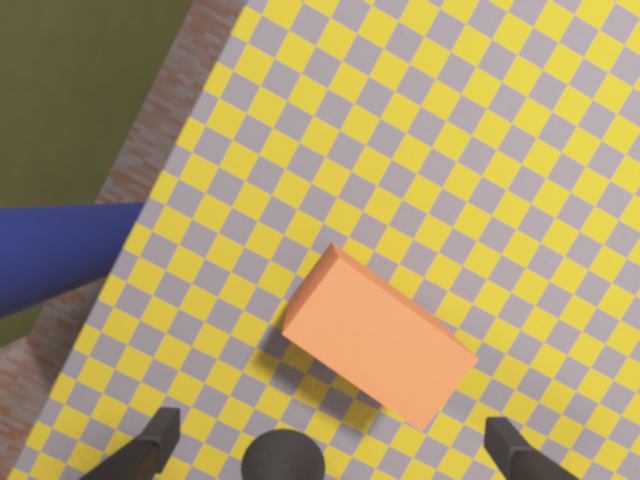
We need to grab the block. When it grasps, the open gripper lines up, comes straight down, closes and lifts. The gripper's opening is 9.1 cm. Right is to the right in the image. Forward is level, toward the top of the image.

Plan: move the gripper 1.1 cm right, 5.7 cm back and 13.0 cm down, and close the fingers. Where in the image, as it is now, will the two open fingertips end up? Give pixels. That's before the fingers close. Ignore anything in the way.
(265, 397) and (411, 402)

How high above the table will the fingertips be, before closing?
4.9 cm

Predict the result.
A finger hits the block on the way in.
